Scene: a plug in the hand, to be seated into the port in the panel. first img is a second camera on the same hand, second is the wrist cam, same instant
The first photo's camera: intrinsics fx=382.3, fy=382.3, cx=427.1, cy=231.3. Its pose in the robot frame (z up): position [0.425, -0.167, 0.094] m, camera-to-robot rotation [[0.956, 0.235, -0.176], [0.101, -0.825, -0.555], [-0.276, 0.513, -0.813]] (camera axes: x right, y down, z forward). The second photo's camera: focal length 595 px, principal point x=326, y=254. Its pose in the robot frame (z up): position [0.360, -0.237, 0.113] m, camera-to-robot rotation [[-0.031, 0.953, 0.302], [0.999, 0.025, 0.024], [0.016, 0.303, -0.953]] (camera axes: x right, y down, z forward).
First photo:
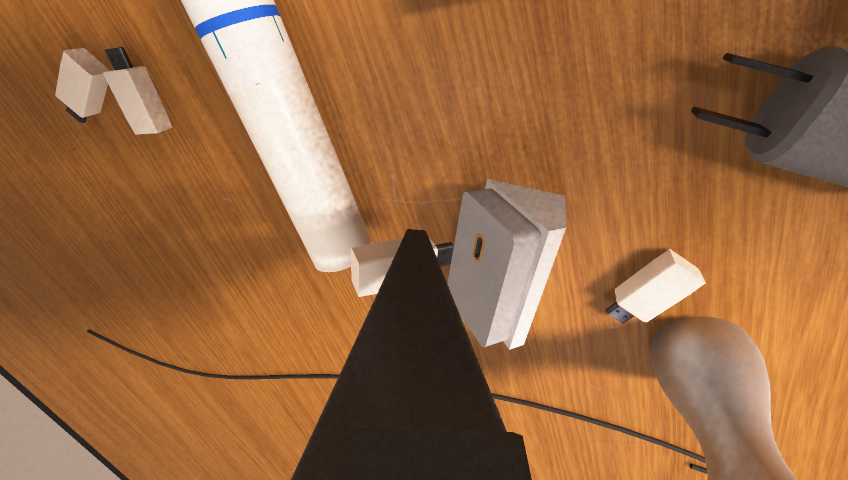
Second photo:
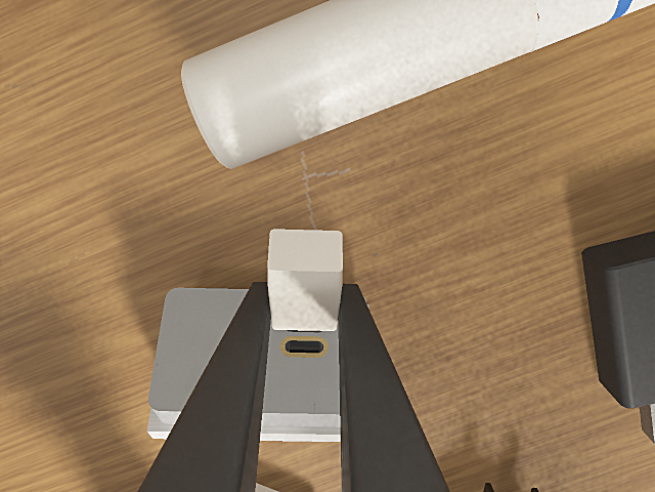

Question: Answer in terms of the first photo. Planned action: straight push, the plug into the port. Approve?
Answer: Yes. It's lined up and straight, so guide it straight in.
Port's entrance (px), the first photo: x=478, y=248
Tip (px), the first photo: x=450, y=253
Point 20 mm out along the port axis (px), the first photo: x=421, y=259
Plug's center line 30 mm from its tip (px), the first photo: x=356, y=272
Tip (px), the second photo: x=304, y=327
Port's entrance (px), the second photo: x=304, y=346
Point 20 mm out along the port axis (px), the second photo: x=304, y=306
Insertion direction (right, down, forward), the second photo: [-0.03, 0.53, 0.85]
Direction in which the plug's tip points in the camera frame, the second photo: [-0.04, 0.52, 0.85]
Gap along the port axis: 10.1 mm
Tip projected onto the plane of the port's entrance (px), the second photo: x=304, y=346
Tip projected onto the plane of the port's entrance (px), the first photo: x=478, y=247
